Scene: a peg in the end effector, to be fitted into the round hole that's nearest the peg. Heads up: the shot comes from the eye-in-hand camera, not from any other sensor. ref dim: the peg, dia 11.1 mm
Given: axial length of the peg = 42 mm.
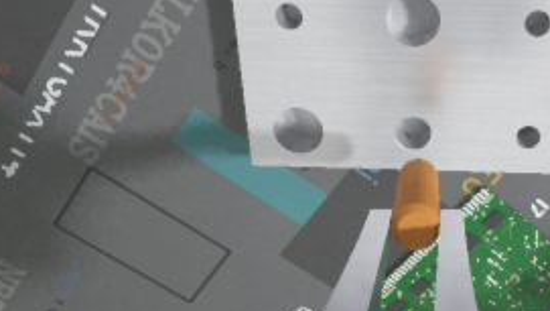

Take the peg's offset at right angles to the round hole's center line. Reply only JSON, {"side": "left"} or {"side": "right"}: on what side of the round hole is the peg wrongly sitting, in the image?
{"side": "right"}
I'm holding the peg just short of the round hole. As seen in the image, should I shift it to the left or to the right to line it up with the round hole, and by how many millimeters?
To the left, 3.6 mm
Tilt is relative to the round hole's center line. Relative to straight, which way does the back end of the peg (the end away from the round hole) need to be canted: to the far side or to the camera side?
Far side
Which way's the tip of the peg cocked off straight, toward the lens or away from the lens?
Away
